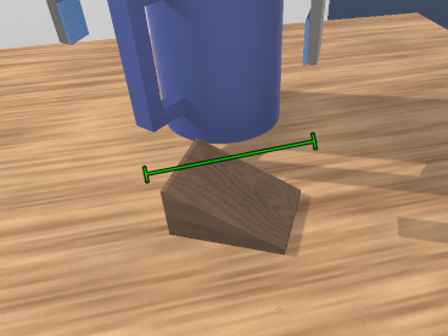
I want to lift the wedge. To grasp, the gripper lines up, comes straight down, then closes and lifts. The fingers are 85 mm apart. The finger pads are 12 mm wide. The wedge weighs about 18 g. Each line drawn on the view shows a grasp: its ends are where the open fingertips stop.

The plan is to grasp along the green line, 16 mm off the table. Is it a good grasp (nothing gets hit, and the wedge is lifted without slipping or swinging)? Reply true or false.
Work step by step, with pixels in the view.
Open fingertips: (145, 174) and (314, 141)
Way in: clear.
The fingers overlap it by 9 mm from their tips.
They meet a corner or a slope.
That's too steep for friction to hold.
Answer: false
